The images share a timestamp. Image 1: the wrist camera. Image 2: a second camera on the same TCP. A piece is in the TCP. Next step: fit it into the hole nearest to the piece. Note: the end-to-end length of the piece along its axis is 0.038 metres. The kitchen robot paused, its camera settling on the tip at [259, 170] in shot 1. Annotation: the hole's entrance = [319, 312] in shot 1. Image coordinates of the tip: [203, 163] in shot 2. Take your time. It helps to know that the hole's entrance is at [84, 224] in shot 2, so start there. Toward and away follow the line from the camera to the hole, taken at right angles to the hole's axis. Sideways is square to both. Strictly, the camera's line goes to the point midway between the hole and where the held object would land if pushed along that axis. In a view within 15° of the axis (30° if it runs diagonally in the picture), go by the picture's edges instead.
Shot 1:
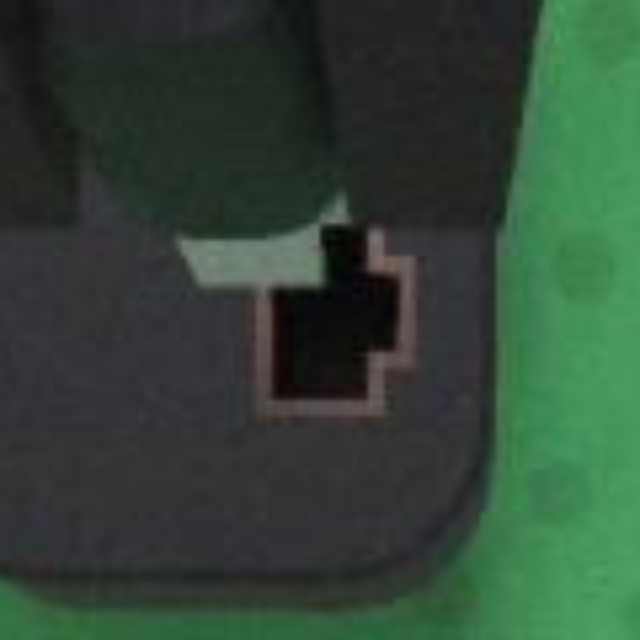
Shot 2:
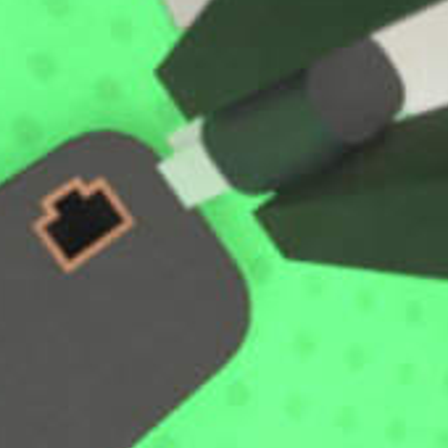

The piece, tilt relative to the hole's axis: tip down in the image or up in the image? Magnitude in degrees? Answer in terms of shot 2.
0 degrees
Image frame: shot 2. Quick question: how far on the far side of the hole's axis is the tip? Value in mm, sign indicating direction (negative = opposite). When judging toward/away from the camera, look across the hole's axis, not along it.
1.9
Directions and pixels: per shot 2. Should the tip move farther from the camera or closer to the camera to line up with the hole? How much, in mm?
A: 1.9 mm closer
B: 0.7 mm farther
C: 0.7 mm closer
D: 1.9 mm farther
A
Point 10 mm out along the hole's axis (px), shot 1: [307, 277]
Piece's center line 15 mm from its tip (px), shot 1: [225, 76]
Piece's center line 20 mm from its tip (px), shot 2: [276, 127]
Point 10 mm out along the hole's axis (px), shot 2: [107, 213]
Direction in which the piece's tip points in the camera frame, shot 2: [-0.57, 0.16, 0.81]
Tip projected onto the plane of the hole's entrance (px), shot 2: [93, 217]
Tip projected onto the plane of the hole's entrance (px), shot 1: [320, 341]
